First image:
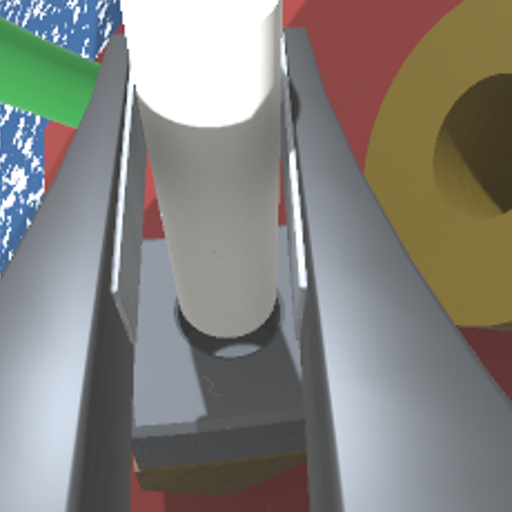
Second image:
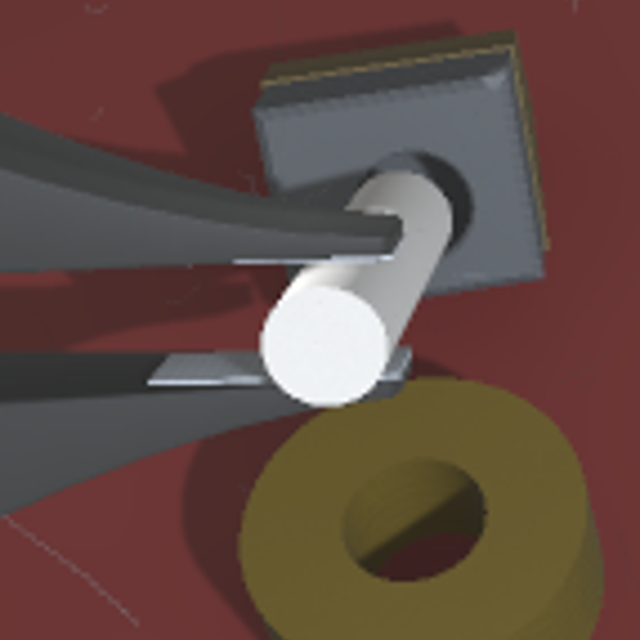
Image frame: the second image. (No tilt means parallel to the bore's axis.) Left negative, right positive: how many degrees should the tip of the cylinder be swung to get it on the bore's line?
-4°
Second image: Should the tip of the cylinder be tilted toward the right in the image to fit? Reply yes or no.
no
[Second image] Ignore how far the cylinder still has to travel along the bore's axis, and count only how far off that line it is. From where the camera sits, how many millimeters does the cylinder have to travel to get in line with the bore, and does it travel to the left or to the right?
1.6 mm, to the right
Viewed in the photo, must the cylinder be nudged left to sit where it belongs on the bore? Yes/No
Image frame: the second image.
No
